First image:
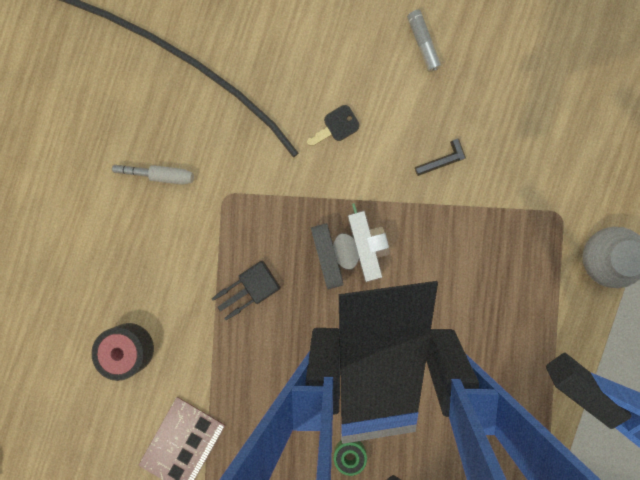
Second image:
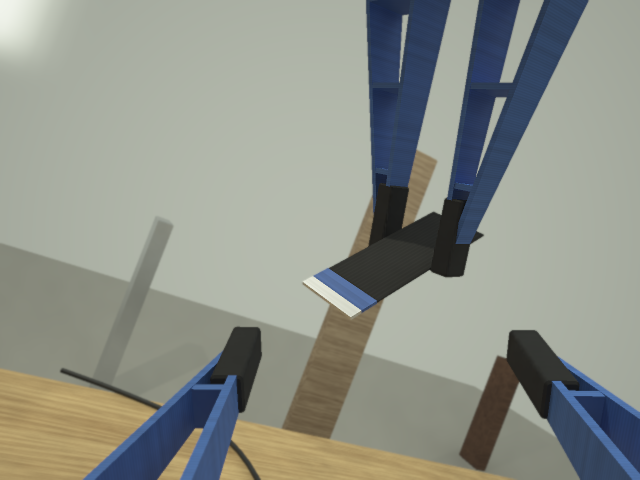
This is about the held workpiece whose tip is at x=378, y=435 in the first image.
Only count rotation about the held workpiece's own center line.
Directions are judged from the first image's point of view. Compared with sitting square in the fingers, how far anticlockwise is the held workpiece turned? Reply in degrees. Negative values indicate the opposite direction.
11
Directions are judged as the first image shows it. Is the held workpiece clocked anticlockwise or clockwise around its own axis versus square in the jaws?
Anticlockwise
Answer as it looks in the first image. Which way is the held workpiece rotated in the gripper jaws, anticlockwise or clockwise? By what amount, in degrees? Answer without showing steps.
Anticlockwise, 11 deg
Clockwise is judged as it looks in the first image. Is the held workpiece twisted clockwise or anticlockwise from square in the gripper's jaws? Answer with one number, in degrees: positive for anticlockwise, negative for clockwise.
11
